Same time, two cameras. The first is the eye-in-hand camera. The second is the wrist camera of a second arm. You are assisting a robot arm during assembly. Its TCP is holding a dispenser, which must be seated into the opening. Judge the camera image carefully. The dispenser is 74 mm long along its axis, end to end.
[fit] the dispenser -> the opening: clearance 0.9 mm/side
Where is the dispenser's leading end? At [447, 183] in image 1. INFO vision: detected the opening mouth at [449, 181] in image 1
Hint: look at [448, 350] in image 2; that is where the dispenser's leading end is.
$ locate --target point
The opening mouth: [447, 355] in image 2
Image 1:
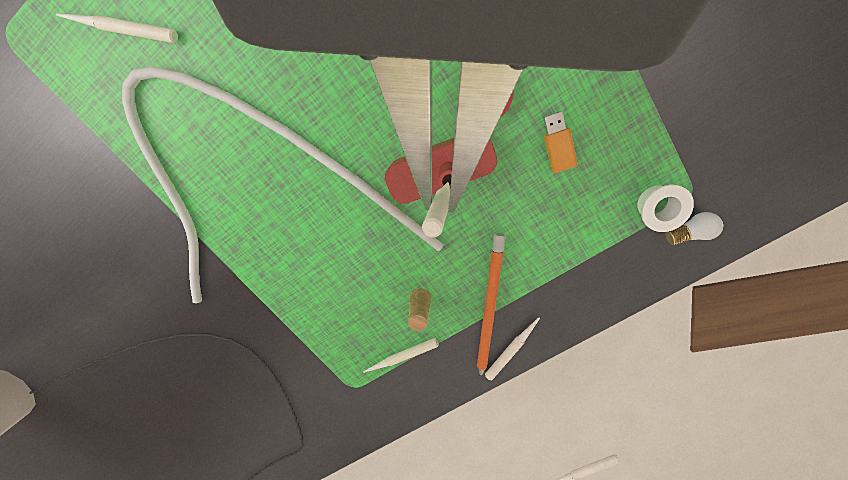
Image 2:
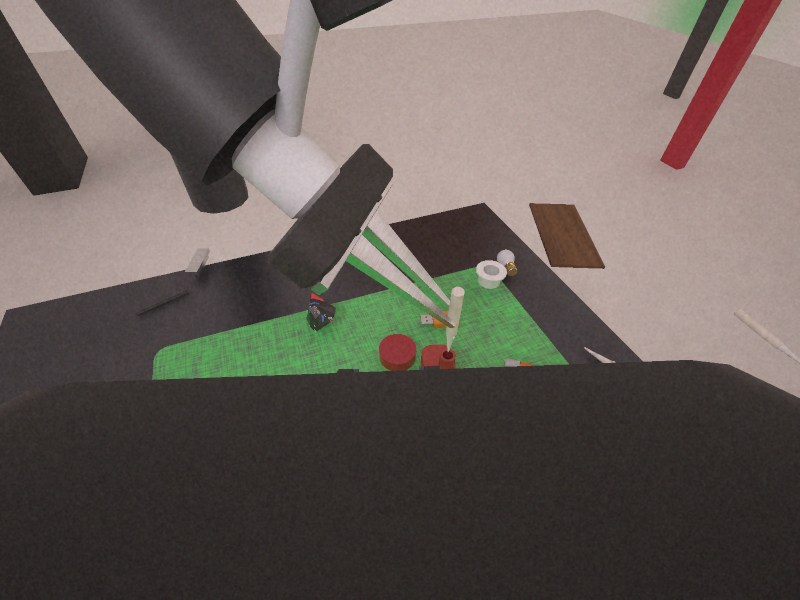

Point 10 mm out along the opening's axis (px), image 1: [449, 185]
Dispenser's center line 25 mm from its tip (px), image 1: [443, 195]
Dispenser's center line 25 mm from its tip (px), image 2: [451, 333]
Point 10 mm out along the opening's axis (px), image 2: [449, 347]
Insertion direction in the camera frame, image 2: [-0.02, 0.69, 0.72]
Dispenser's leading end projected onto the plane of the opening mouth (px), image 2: [447, 355]
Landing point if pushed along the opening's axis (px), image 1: [447, 180]
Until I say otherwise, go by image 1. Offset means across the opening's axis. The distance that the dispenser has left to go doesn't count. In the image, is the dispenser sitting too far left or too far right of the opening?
Left
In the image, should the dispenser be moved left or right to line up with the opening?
Right
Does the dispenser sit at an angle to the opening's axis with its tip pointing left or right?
Right
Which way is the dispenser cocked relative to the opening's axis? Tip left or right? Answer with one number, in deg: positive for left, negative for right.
-6
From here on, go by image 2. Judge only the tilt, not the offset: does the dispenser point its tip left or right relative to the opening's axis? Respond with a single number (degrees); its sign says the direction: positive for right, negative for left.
0
